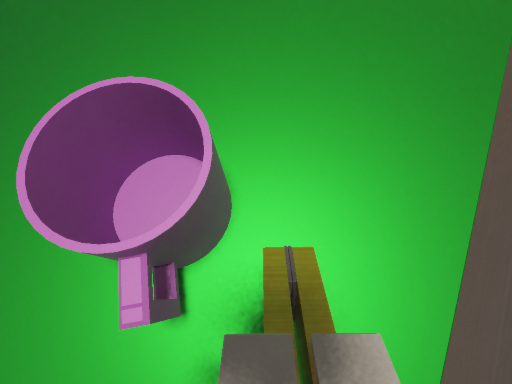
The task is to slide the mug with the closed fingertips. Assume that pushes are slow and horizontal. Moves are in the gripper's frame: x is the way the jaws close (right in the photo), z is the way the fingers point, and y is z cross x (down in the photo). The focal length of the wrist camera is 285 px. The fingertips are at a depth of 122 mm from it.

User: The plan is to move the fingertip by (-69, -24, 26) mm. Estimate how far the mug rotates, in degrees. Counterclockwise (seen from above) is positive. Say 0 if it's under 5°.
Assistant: 0

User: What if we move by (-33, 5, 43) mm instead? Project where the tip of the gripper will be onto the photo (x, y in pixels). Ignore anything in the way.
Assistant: (223, 219)

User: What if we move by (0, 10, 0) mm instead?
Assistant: (286, 282)

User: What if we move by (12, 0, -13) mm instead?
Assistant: (320, 286)

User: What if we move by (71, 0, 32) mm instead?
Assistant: (417, 220)
